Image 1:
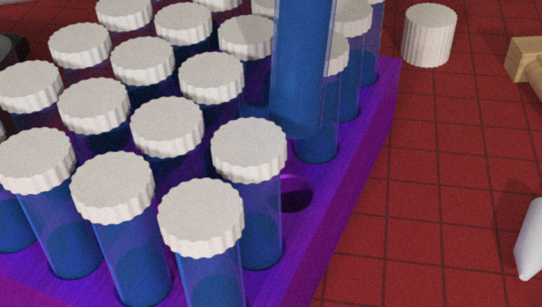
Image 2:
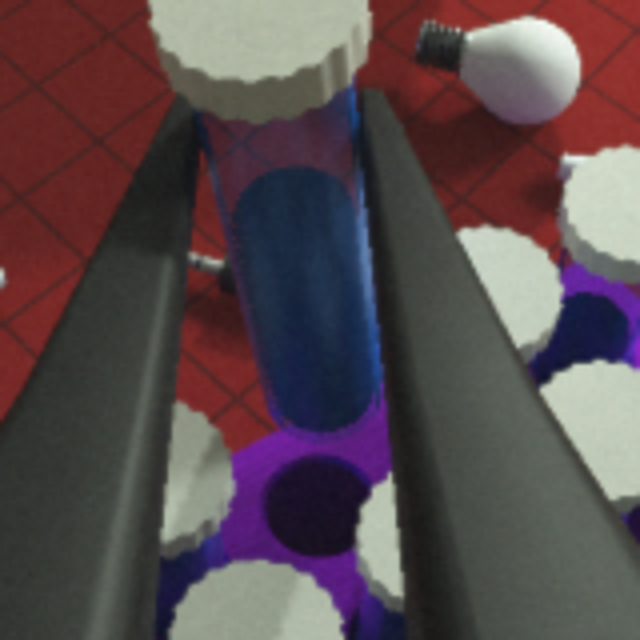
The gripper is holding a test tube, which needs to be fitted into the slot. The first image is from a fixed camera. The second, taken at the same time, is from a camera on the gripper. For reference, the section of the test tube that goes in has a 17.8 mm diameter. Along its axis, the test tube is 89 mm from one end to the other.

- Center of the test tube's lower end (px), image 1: [294, 124]
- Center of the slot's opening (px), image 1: [288, 192]
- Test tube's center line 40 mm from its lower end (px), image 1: [304, 14]
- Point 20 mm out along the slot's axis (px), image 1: [288, 154]
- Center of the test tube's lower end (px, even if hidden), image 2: [324, 393]
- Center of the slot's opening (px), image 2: [319, 507]
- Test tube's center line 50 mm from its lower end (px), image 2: [293, 213]
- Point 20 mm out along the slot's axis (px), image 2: [322, 461]
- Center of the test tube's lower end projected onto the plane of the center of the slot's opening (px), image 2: [318, 486]
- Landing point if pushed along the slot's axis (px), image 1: [295, 199]

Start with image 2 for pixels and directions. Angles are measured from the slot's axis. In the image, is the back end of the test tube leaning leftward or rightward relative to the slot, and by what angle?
Leftward, 5.7°

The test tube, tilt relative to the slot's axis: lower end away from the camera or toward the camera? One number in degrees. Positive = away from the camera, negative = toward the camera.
0.6

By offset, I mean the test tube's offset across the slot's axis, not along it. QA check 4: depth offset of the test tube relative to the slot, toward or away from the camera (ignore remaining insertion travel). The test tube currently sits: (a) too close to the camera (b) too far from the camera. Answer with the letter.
b

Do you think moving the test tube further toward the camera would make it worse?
No

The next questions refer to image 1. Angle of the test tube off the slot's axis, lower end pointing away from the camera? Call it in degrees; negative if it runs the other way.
-3.5
